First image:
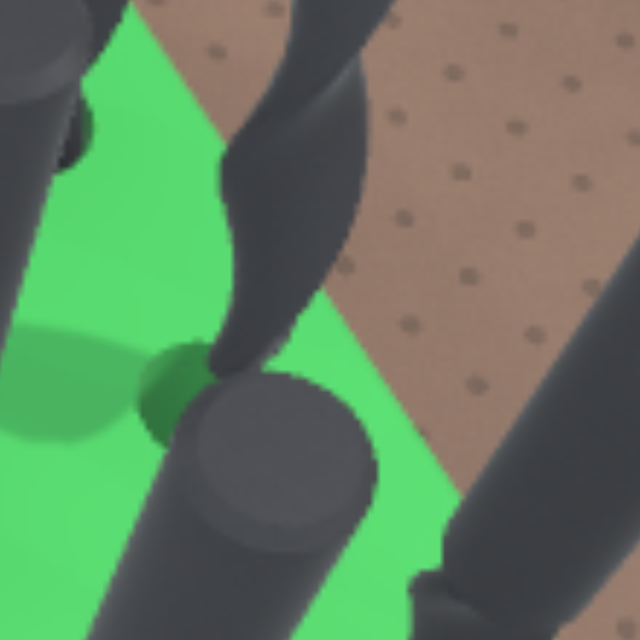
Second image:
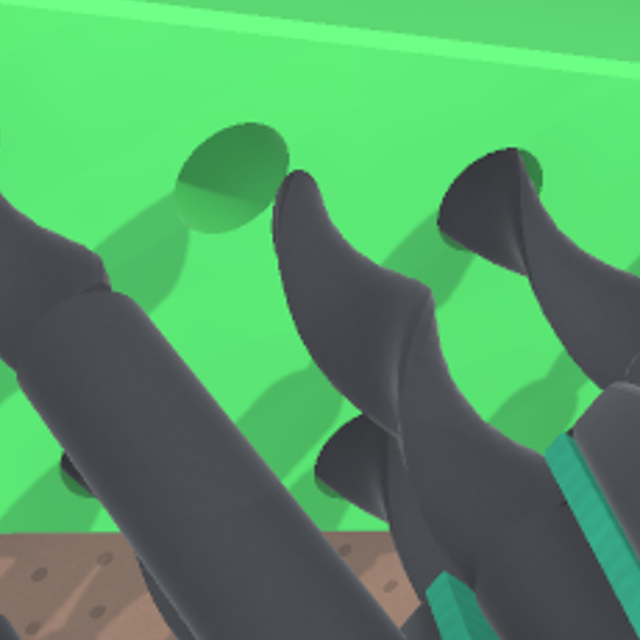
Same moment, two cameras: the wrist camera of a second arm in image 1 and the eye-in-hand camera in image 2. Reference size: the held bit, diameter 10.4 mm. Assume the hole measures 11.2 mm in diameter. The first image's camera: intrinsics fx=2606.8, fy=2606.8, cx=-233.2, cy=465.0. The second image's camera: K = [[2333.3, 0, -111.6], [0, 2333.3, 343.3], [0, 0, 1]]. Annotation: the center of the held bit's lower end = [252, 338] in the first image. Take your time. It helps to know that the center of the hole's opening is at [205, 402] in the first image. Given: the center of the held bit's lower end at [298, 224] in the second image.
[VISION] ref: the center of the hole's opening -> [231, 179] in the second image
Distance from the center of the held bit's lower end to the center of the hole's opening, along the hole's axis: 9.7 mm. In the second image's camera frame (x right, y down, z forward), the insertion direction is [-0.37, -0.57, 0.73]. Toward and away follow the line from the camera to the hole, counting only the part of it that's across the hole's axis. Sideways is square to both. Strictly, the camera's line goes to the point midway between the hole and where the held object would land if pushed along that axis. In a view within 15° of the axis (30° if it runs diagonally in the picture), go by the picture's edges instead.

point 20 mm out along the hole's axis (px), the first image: [263, 269]
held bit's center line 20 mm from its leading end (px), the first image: [297, 144]
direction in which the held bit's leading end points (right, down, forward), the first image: [-0.02, 0.65, 0.76]
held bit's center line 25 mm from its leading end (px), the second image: [411, 379]
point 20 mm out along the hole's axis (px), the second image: [351, 309]
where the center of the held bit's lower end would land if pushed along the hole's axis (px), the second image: [242, 164]
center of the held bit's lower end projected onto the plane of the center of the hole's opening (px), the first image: [224, 399]
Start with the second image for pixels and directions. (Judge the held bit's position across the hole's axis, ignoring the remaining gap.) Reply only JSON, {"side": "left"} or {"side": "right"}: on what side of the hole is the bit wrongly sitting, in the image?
{"side": "right"}
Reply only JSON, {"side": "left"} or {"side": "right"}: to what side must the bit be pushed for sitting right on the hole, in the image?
{"side": "left"}
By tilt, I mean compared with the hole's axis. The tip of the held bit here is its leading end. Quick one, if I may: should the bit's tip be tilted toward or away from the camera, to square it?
Toward
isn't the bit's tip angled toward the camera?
no
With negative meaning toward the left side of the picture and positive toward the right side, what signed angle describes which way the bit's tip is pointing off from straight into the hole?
+4°
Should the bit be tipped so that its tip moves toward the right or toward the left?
Its tip should move toward the left.
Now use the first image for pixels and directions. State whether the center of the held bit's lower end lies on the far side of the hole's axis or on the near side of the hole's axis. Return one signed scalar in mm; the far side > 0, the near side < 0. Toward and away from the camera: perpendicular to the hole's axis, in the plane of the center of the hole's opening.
0.9
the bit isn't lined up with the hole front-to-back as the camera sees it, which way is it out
back, away from the camera
